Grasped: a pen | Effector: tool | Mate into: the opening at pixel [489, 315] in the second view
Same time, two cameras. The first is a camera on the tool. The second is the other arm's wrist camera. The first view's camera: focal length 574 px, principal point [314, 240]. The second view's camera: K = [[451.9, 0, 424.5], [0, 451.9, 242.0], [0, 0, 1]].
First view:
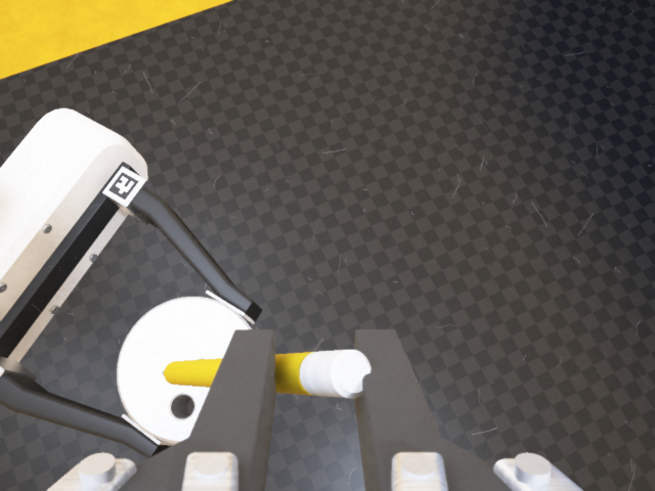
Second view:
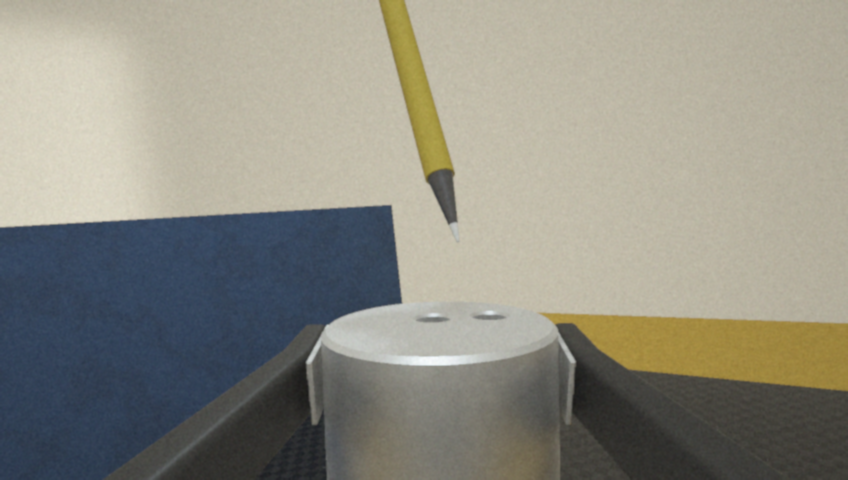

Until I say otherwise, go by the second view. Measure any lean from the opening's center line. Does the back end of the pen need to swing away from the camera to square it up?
No

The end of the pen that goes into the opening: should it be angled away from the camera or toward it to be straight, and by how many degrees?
Away from the camera, 25°

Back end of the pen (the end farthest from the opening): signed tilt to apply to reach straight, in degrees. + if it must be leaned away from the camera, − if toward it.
-25°

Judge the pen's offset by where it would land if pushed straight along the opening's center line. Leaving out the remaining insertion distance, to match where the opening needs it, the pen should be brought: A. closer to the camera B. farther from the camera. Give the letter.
B

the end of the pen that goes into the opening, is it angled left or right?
right

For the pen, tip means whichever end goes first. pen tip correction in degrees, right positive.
-14

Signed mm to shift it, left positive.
-8.2 mm

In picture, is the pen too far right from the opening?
No

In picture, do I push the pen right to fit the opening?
Yes
